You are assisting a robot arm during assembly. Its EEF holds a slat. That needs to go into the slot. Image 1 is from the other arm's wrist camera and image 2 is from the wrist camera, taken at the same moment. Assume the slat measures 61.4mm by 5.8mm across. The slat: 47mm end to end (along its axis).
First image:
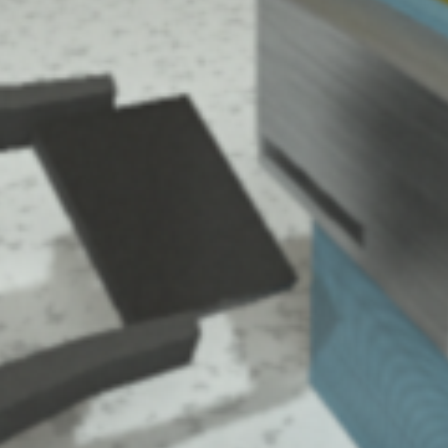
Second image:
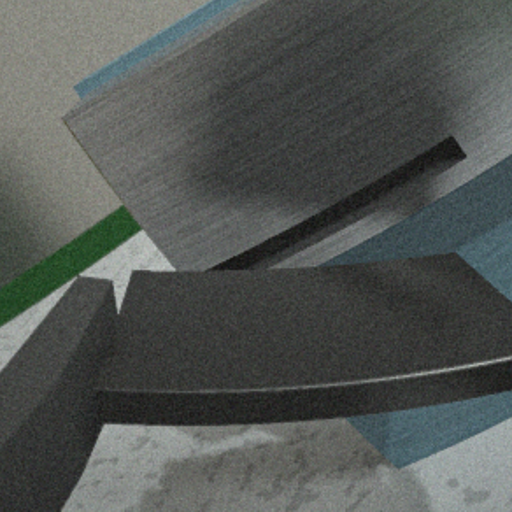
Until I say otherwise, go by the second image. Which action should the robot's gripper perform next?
Tilt the slat's rear end 9° left and 13° away from the camera, pivoting on its leading end. Twist it 32° counterclockwise, as seen from its rear end. Move the slat 5.7 mm right and 4.8 mm toward the camera. Then slide it straight in.
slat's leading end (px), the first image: (238, 187)
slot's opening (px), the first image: (308, 186)
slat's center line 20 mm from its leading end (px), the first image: (173, 203)
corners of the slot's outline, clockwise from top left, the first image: (262, 132), (364, 227), (363, 250), (262, 152)
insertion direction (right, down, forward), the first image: [0.93, -0.24, 0.29]
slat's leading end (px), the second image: (298, 280)
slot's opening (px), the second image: (330, 221)
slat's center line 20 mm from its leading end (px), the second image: (312, 322)
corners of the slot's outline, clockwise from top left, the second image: (202, 271), (452, 134), (467, 157), (219, 291)
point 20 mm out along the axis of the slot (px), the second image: (329, 271)
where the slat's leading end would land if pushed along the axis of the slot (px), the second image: (302, 238)
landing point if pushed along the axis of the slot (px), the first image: (296, 176)
